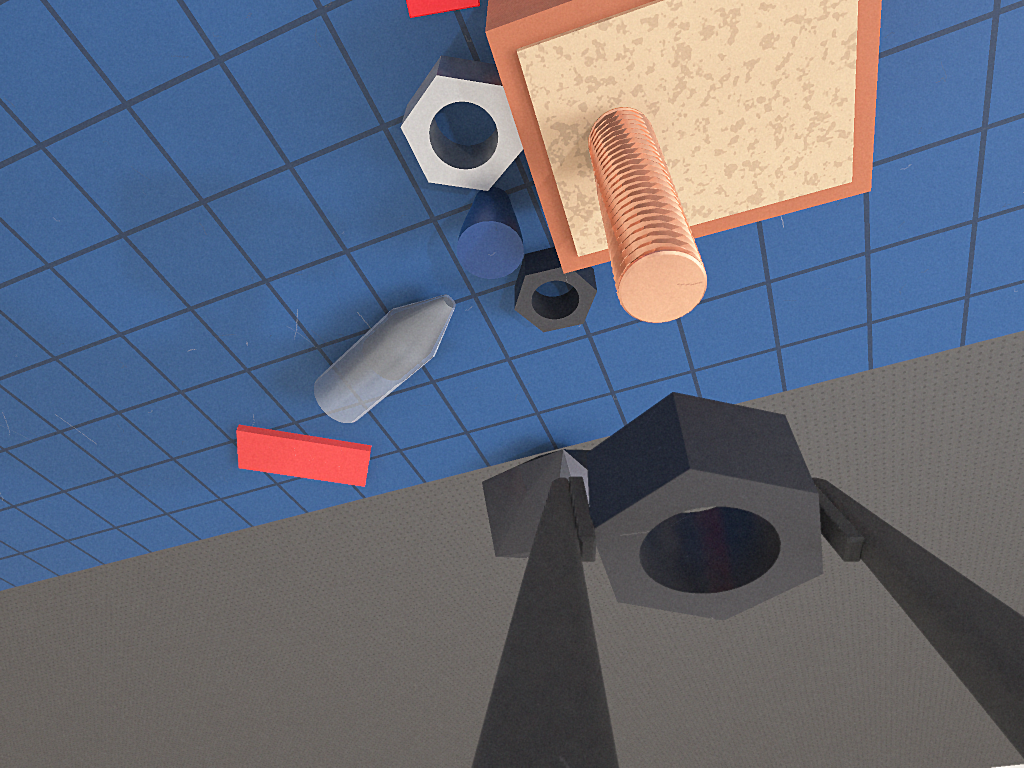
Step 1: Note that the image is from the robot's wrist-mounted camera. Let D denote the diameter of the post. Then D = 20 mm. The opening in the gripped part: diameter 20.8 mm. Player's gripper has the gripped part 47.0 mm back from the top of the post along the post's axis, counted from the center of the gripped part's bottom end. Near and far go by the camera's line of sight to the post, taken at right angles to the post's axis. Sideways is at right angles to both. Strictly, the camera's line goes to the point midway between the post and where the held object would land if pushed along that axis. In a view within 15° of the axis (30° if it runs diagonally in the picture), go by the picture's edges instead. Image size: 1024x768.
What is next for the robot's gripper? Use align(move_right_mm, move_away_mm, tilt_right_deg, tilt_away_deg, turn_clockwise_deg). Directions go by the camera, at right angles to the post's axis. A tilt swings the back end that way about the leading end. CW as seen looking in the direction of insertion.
align(3.7, -3.2, 1, 6, 0)
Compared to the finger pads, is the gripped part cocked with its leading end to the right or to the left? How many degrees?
Right, 3 degrees
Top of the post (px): (662, 289)
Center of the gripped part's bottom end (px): (690, 471)
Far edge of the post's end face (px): (670, 320)
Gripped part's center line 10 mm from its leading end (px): (700, 517)
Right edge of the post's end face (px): (704, 278)
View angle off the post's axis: 38 degrees
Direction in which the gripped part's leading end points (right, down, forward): [0.05, -0.61, 0.79]
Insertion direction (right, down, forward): [0.00, -0.69, 0.72]
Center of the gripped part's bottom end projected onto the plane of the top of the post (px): (649, 305)
